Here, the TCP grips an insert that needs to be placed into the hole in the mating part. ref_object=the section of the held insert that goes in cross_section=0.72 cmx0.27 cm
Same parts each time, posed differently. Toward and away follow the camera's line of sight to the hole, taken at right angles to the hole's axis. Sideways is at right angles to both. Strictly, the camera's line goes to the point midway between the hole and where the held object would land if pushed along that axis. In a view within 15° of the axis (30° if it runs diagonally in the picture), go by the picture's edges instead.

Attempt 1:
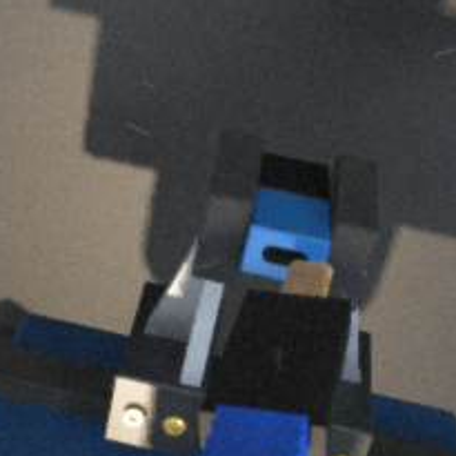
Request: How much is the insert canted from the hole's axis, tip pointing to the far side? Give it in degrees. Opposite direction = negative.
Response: 2
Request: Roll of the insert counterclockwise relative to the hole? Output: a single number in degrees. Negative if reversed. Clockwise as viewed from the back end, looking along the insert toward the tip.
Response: 12
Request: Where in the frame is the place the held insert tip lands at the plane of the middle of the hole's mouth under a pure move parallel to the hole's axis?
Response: (311, 264)

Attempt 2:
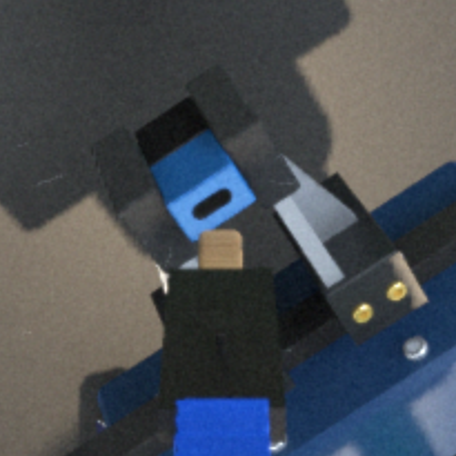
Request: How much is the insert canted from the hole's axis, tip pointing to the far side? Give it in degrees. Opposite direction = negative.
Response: 6
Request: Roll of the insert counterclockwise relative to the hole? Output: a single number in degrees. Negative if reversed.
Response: -30
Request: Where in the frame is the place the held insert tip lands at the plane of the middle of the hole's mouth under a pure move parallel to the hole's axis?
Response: (207, 213)

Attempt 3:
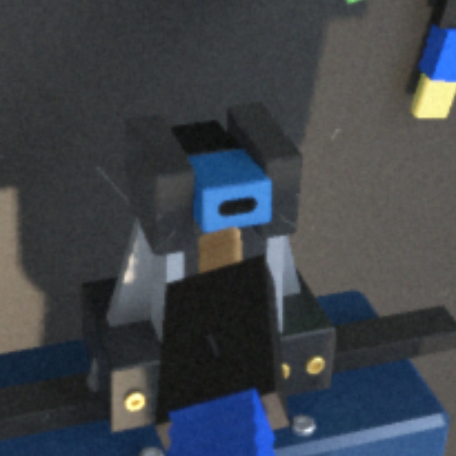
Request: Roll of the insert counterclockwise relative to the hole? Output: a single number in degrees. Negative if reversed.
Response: 18
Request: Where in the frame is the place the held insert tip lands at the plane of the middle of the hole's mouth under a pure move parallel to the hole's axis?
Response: (185, 188)

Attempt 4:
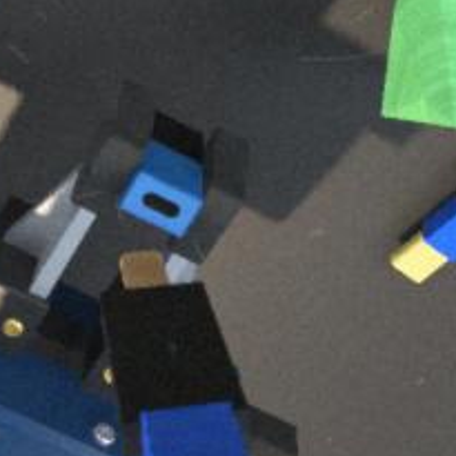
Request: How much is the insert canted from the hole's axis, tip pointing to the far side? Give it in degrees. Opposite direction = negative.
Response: 4
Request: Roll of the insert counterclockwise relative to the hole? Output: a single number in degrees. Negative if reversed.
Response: 30
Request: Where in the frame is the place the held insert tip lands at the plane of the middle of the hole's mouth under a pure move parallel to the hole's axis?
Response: (149, 188)

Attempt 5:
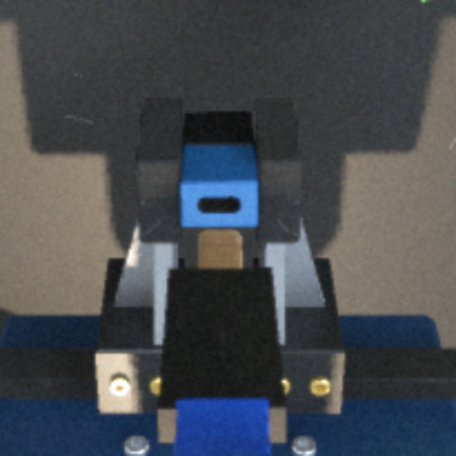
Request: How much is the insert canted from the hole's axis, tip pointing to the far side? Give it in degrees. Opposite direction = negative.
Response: 0
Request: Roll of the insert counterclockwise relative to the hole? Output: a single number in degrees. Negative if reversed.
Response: 0
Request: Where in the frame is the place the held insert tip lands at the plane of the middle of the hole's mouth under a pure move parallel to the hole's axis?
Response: (219, 205)

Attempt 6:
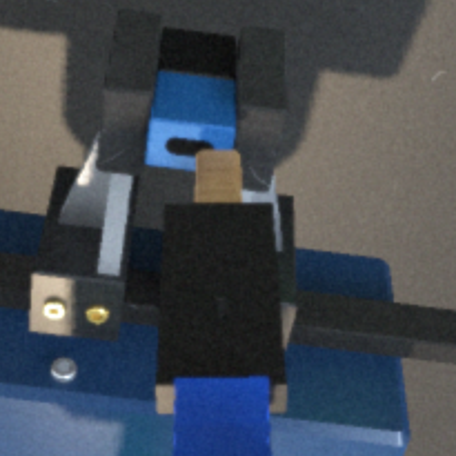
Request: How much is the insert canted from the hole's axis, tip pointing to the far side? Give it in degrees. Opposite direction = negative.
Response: -5
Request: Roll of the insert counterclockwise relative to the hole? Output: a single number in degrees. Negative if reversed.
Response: 8
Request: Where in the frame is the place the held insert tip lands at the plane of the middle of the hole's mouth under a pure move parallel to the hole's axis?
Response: (217, 154)

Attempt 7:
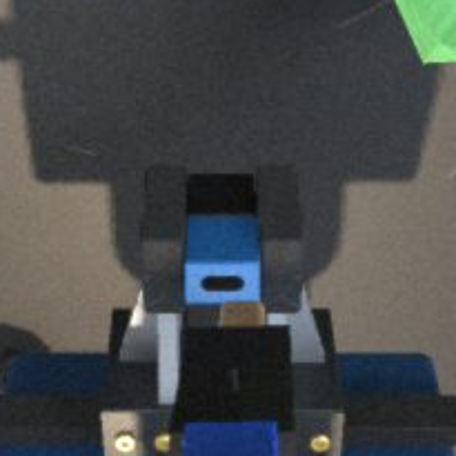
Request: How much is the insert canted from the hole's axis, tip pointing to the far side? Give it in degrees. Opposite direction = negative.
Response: 15
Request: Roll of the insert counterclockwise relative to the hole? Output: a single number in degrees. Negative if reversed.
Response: 3
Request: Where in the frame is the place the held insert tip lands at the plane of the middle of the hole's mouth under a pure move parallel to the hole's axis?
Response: (240, 271)

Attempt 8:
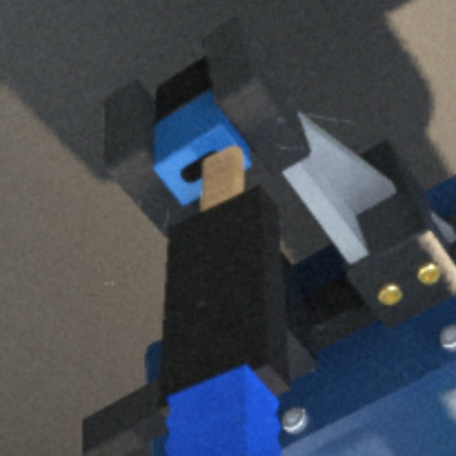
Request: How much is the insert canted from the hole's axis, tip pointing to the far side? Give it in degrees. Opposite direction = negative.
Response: -10
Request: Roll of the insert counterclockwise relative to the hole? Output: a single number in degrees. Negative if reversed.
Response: -1
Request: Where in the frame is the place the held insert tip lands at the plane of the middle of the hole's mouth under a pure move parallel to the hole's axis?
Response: (222, 153)
